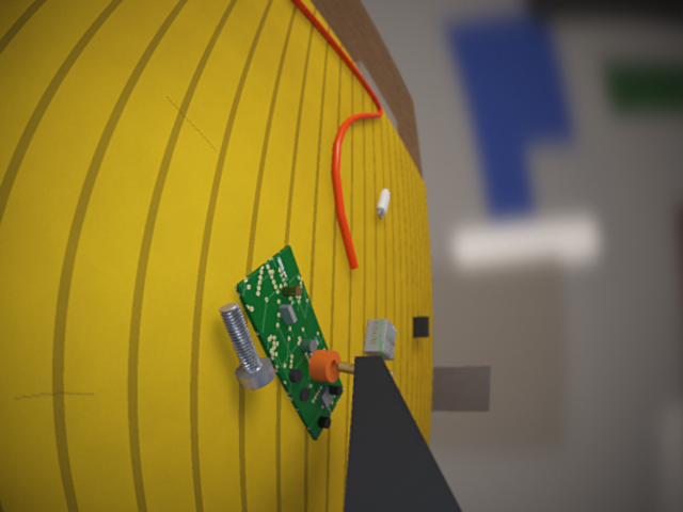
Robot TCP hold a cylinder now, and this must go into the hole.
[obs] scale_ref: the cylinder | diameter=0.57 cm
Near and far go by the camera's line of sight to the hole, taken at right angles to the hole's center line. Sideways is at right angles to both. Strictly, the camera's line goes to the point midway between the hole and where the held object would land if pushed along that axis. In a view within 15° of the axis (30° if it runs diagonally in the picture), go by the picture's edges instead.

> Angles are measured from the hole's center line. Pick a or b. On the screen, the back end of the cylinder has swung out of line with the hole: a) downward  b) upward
a
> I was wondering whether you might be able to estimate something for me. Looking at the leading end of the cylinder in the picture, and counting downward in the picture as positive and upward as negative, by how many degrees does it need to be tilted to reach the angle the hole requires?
+7°
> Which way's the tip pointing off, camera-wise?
Toward the camera.
